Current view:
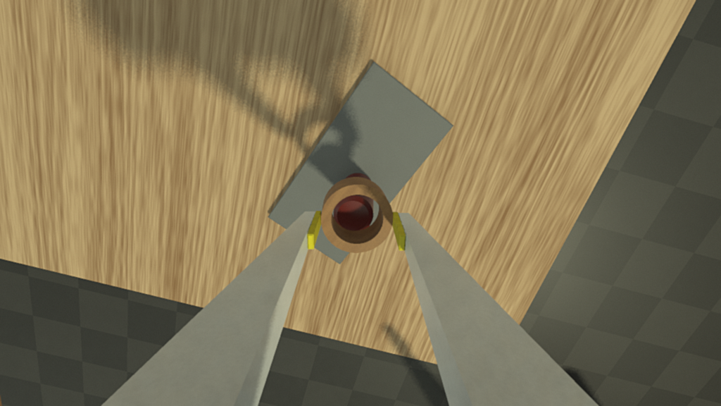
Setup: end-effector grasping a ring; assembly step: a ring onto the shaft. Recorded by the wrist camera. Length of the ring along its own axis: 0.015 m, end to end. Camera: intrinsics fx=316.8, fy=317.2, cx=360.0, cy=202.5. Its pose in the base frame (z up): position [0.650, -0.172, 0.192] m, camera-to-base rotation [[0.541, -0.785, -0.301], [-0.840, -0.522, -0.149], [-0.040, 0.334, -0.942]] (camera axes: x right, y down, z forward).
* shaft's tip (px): [353, 216]
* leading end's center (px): [355, 208]
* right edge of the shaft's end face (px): [368, 218]
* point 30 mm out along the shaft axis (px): [348, 245]
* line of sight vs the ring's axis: 18 degrees
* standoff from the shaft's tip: 4 mm
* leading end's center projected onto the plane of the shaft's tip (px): [355, 206]
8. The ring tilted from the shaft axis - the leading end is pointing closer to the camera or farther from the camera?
farther
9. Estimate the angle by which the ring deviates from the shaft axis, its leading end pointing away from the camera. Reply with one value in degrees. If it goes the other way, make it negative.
4
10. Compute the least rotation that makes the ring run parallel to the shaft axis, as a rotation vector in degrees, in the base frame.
[-4, -6, 0]
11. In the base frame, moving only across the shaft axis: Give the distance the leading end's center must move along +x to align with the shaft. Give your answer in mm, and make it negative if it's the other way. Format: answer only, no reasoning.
-5
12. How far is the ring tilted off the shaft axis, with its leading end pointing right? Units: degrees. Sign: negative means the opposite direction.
-6
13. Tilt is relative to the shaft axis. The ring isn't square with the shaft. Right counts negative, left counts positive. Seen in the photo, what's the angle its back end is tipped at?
-6°
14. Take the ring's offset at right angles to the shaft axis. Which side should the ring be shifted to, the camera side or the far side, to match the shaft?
The far side, 5 mm.
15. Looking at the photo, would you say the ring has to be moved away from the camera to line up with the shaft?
Yes
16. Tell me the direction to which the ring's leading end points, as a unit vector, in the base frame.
[-0.10, 0.06, -0.99]
